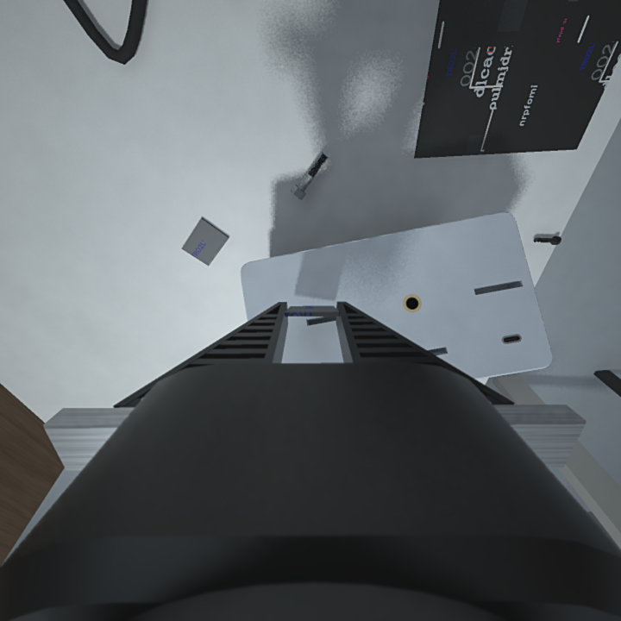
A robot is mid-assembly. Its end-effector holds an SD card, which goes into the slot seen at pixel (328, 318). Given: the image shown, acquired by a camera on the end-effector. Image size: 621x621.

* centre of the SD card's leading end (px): (312, 307)
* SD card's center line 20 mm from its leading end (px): (312, 311)
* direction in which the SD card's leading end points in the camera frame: [0.00, -0.10, 1.00]

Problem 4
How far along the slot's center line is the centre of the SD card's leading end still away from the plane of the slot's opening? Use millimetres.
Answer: Unclear when looking along the axis: probably 0 to 14 mm. A side view would settle it.
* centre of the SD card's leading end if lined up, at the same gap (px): (328, 318)
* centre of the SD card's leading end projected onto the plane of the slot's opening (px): (312, 308)
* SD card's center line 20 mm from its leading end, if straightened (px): (309, 303)

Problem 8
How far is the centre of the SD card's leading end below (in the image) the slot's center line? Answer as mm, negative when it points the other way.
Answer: -6

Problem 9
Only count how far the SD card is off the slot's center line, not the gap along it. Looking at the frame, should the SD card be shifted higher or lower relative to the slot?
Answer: Lower

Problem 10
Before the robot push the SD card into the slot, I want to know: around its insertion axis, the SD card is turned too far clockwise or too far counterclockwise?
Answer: Too far clockwise

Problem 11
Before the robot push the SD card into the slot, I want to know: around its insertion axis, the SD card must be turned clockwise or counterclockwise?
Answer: Counterclockwise

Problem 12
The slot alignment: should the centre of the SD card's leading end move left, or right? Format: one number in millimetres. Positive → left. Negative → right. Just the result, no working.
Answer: -9

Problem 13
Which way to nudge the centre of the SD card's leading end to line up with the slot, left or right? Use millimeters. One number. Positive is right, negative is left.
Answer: +9

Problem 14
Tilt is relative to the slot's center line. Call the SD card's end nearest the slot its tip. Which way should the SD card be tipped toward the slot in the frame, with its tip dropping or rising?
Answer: dropping
